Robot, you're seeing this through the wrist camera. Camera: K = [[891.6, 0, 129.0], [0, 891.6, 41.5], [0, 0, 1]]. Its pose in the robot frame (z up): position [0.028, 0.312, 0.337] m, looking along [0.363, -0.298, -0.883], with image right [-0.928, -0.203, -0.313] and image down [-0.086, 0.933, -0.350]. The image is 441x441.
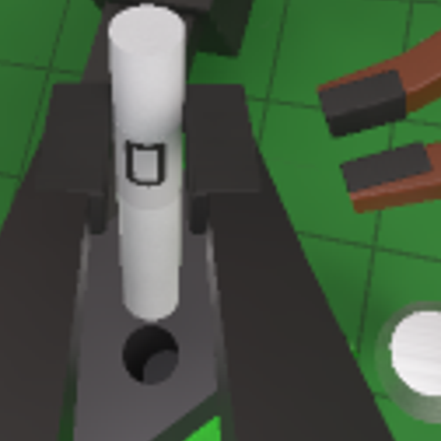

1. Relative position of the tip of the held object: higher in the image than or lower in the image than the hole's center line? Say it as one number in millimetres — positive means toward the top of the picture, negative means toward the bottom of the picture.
8.6
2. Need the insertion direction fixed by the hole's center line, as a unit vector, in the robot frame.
[0.14, 0.15, -0.98]
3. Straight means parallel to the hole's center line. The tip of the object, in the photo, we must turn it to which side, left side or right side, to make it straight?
right
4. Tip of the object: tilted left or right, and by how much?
Left by 7°
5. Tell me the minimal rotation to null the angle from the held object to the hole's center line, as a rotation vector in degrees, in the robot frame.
[-20, 2, -3]
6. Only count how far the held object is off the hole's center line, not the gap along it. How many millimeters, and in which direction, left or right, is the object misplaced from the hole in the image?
2.2 mm, right
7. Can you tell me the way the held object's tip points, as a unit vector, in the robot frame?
[0.16, 0.49, -0.86]
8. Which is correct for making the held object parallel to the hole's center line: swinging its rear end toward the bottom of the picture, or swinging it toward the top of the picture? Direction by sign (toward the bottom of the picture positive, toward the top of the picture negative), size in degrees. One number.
19
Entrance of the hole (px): (150, 354)
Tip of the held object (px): (150, 297)
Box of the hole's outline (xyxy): [122, 325, 178, 384]
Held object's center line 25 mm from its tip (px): (149, 224)
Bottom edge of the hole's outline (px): (150, 384)
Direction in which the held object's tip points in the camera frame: [0.03, 0.74, 0.67]
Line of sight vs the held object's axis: 32°
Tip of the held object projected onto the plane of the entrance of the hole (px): (160, 313)
